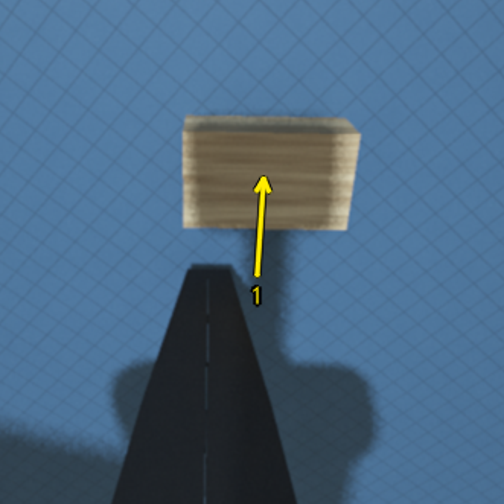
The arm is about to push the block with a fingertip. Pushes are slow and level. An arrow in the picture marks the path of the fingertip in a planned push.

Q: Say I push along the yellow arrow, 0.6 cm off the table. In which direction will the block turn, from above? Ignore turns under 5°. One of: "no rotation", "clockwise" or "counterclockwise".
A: no rotation
